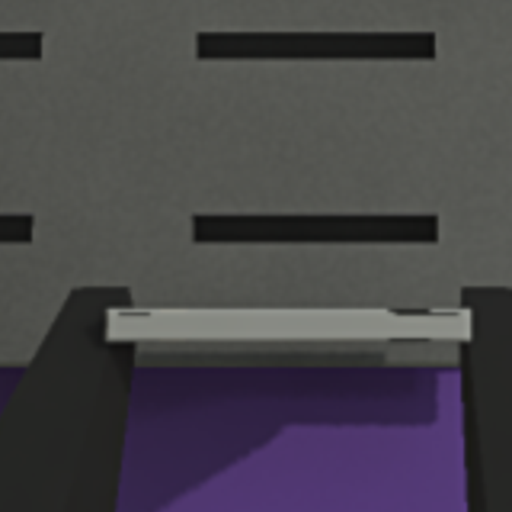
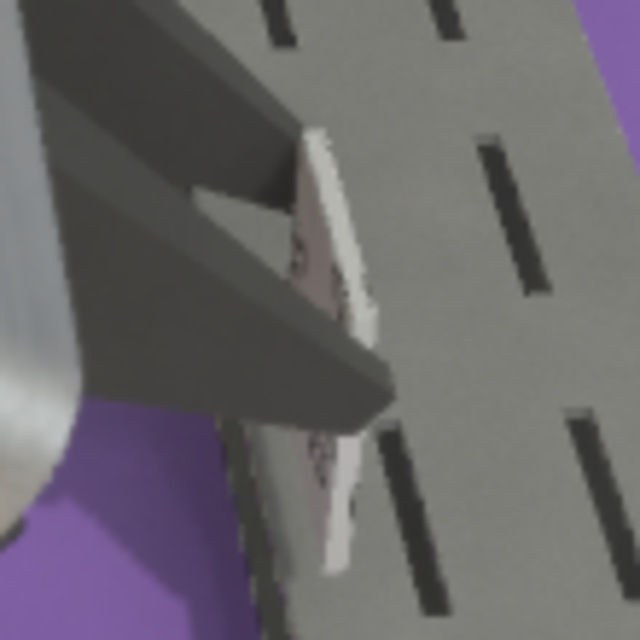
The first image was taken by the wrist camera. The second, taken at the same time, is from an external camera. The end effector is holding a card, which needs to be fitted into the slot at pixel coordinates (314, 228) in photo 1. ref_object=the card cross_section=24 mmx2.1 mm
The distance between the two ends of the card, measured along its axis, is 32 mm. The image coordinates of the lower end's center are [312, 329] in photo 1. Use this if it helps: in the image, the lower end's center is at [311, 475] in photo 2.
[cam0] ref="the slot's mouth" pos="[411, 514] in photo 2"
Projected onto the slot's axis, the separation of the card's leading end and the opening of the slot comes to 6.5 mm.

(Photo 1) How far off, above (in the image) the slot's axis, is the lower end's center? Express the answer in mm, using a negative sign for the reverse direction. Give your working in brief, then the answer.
Lower end at [312, 329], slot at [314, 228]
Gap along the axis ≈ 6.5 mm
Pushed straight in, it lands at [315, 330]
Its miss has a component of 101.8 px down in the image
Scale that way ≈ 10.14 px/mm
Offset = 101.8 / 10.14 = 10.0 mm
=> -10.0
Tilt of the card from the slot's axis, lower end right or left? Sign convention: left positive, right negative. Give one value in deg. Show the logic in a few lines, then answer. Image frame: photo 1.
Lower end at [312, 329]
30 mm back along its center line: [290, 325]
If it were straight, that would be at [290, 325]
The difference has a component of 0.0 px left
At about 14.81 px/mm, that's 0.0 / 14.81 = 0.0 mm
Its top leans asin(0.0 / 30) = 0° that way
=> 0
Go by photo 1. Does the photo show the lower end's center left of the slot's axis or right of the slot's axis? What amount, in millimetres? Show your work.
Lower end at [312, 329], slot at [314, 228]
Gap along the axis ≈ 6.5 mm
Pushed straight in, it lands at [315, 330]
Its miss has a component of 1.7 px right
Scale that way ≈ 10.02 px/mm
Offset = 1.7 / 10.02 = 0.2 mm
=> Right, 0.2 mm
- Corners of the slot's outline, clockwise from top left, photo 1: [191, 214], [437, 214], [438, 243], [190, 243]
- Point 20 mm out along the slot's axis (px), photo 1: [303, 205]
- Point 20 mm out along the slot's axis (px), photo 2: [431, 363]
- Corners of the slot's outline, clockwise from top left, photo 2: [370, 420], [400, 418], [454, 614], [422, 617]
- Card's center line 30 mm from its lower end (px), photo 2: [336, 237]
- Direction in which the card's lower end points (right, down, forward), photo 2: [0.00, 0.78, 0.62]
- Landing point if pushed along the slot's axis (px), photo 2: [306, 523]
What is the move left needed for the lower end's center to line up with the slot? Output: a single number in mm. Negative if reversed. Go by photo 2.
-9.6
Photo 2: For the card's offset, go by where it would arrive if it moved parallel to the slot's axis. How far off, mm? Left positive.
9.6 mm
